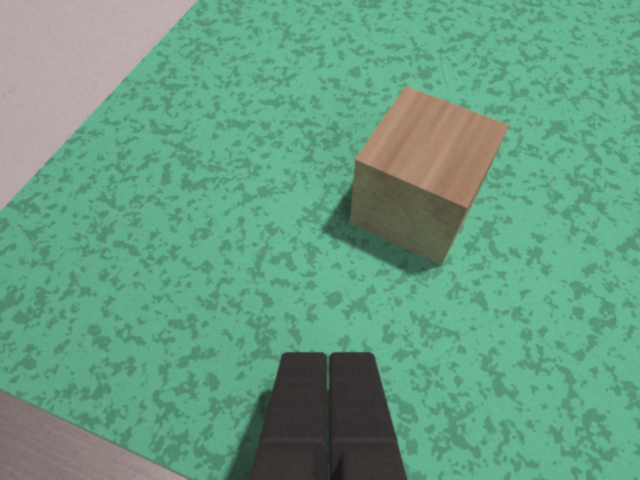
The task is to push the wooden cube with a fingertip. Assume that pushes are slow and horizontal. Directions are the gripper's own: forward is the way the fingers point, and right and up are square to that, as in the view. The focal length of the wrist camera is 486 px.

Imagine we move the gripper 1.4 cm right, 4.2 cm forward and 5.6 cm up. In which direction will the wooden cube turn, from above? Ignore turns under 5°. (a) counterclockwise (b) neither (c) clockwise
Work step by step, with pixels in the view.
The push goes from (328, 405) to (376, 147).
In the view, it goes mostly up.
The center of mass is at (423, 177).
The push's line passes left of the center of mass.
Pushing up, left of the center of mass, turns it clockwise.
Answer: c
